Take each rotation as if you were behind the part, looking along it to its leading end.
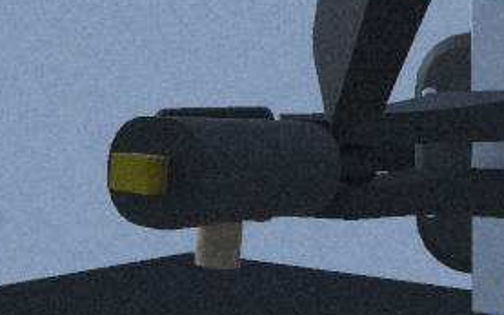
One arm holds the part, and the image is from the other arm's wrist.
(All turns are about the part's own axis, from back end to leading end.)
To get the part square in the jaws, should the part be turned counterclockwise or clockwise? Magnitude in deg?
clockwise, 5°
